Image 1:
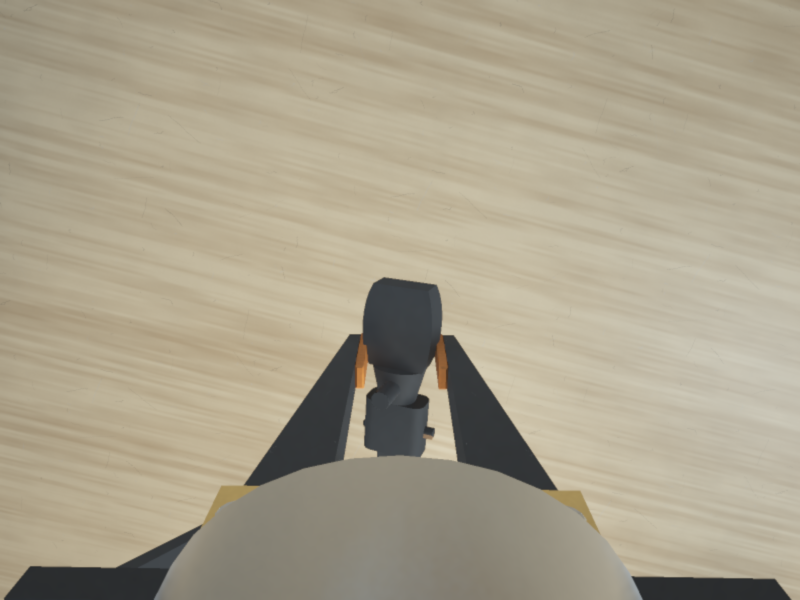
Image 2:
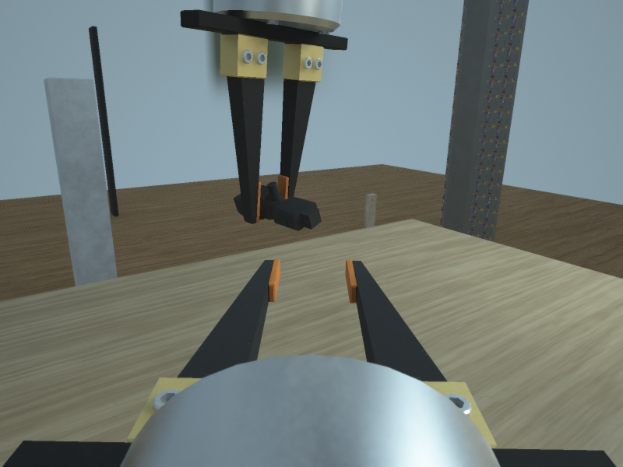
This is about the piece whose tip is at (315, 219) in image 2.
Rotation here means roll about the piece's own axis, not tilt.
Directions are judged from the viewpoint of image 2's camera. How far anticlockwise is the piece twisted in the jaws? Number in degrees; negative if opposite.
19
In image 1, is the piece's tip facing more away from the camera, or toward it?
away
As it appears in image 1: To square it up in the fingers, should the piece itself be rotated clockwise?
no
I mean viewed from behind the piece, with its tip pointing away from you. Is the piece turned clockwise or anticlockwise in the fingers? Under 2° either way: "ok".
clockwise
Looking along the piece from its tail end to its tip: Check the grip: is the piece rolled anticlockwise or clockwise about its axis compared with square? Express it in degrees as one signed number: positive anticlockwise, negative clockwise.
-19
